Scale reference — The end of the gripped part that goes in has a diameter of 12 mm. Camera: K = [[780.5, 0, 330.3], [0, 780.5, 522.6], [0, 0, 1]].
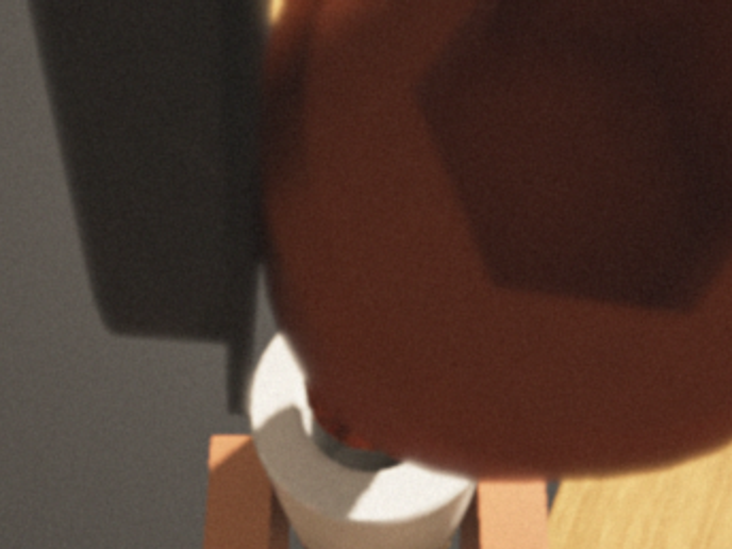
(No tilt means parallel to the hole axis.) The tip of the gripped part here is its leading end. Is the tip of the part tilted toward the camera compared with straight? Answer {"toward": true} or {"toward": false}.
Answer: {"toward": false}
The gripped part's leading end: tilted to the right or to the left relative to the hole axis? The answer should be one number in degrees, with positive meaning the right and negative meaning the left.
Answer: -8
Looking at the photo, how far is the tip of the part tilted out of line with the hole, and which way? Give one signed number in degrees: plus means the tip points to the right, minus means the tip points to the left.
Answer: -8°
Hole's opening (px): [372, 402]
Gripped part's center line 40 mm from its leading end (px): [512, 230]
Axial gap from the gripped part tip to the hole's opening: 4.0 mm
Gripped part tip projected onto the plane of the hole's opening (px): [369, 401]
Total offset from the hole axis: 0.3 mm
